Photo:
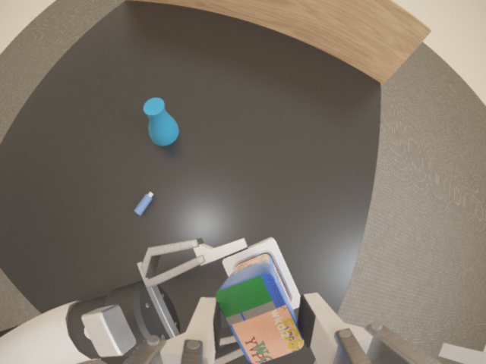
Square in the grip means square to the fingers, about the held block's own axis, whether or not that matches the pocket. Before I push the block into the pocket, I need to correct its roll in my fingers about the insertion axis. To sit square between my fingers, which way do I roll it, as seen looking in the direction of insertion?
Clockwise
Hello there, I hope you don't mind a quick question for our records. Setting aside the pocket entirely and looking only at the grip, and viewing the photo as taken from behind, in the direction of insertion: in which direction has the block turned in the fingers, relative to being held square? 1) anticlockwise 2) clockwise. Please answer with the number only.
1
